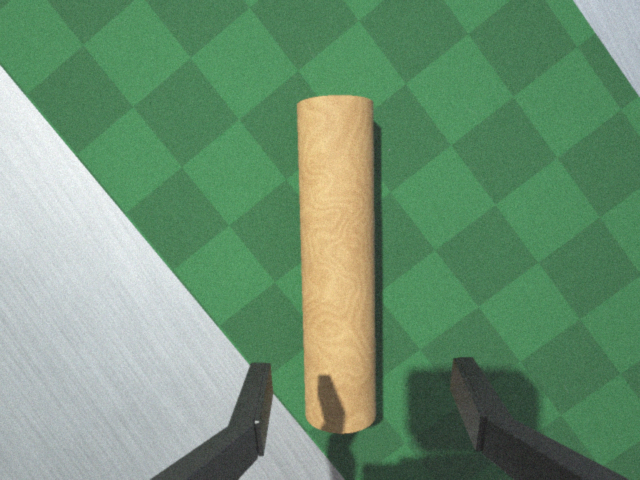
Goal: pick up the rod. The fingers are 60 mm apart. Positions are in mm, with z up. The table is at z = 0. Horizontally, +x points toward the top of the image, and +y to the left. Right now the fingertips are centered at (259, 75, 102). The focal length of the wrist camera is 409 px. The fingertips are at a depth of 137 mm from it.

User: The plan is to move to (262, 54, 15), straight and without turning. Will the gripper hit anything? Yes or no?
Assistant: Yes

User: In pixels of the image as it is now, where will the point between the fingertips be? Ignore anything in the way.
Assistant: (385, 299)

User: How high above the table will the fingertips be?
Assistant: 15 mm
